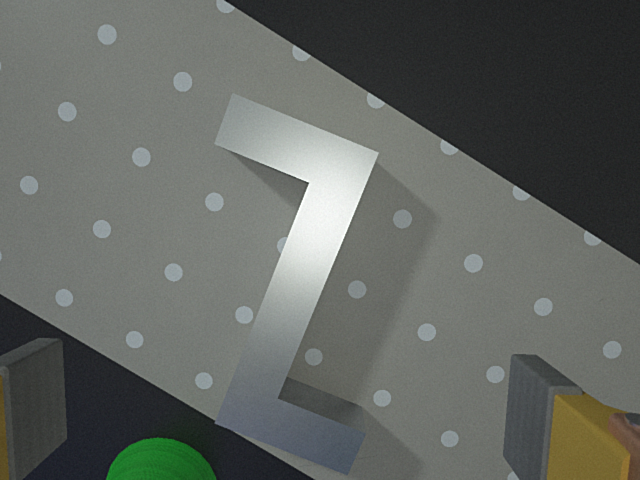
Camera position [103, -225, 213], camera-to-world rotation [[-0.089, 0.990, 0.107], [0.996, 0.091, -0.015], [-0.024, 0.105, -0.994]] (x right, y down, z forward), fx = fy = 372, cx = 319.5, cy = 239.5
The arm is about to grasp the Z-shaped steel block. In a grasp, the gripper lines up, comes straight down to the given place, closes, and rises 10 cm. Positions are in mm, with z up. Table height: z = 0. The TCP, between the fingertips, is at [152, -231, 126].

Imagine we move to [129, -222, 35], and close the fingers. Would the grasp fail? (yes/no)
yes
